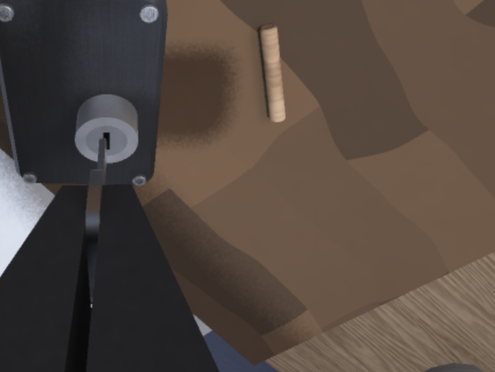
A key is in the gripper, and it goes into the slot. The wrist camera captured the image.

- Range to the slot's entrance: 16.2 cm
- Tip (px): x=103, y=144

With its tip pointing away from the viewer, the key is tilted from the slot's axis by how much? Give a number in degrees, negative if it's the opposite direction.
15

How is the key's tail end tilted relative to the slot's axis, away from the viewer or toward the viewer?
Toward
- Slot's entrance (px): x=106, y=141
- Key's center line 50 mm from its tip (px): x=95, y=260
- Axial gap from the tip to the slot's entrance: 6.8 mm

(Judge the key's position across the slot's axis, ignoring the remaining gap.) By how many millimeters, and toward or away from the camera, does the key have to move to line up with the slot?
5.3 mm away from the camera.

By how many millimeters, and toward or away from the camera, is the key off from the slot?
5.3 mm toward the camera.
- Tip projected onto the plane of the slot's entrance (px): x=104, y=128
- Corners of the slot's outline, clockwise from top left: x=102, y=132, x=109, y=132, x=109, y=149, x=103, y=149
